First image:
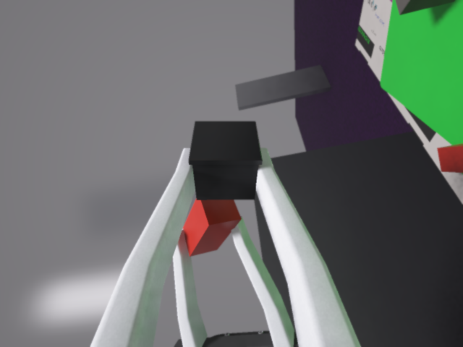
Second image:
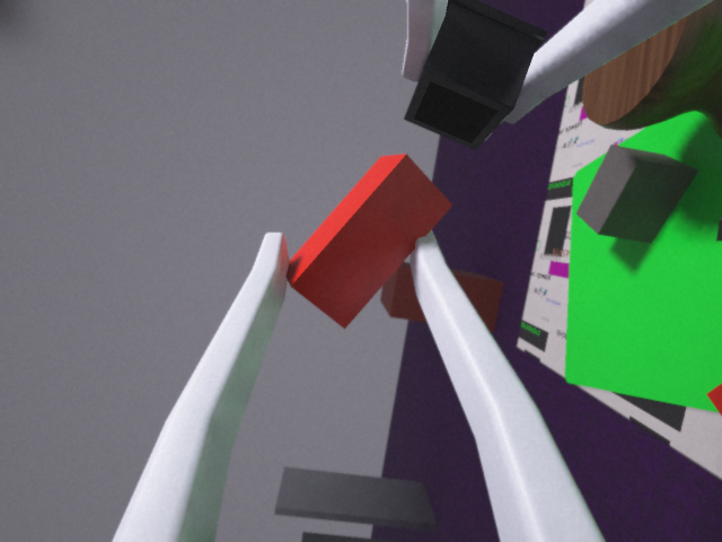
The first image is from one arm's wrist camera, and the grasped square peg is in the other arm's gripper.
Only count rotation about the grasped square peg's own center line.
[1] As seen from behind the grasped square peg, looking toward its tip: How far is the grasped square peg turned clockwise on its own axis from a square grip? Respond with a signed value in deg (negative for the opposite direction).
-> 21
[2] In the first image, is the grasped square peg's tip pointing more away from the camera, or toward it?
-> toward
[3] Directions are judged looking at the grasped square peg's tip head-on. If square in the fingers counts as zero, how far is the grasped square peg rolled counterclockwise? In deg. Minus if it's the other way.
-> 21
